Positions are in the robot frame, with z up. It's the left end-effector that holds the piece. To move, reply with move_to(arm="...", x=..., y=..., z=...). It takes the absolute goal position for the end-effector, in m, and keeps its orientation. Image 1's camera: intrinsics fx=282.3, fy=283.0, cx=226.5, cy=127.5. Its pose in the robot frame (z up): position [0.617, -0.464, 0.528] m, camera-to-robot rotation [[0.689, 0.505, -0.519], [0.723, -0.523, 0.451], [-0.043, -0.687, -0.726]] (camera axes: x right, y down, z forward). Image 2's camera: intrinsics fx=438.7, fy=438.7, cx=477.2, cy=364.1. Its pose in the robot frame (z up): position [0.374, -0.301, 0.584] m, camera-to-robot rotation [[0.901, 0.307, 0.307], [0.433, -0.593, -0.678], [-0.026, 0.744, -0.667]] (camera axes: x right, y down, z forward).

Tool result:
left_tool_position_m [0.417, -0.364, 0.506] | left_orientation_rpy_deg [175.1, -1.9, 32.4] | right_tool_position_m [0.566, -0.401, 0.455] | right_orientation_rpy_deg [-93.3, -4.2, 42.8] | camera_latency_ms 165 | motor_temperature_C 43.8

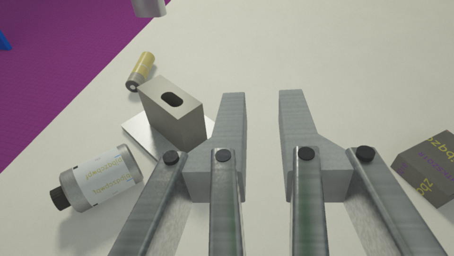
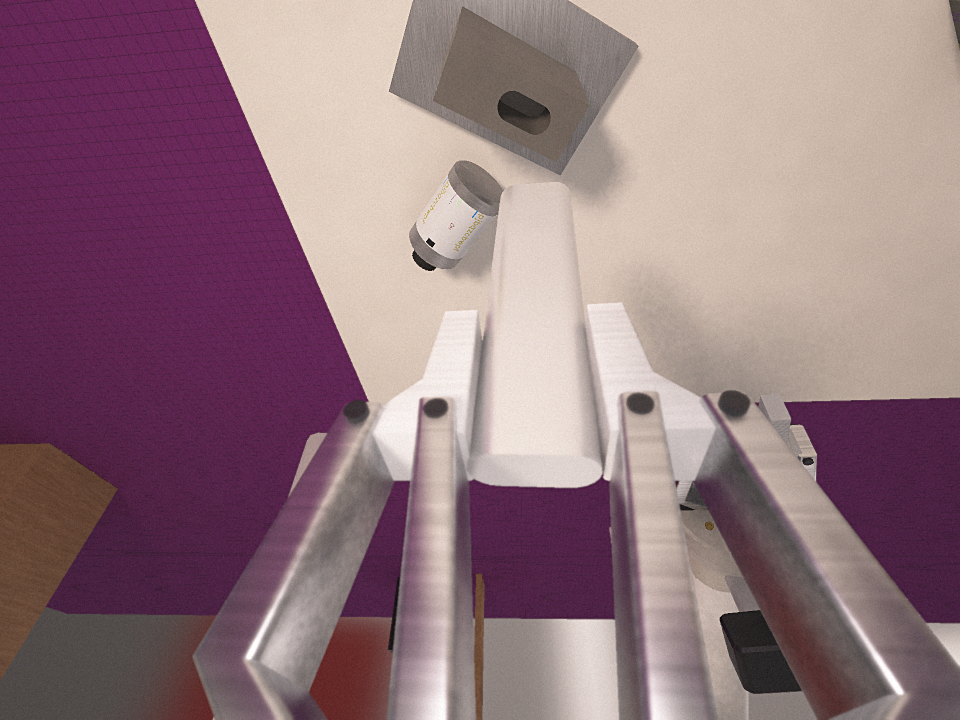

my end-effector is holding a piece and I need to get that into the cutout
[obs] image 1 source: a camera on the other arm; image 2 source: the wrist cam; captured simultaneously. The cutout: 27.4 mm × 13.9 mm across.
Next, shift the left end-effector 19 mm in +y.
move_to(arm="left", x=0.417, y=-0.345, z=0.506)
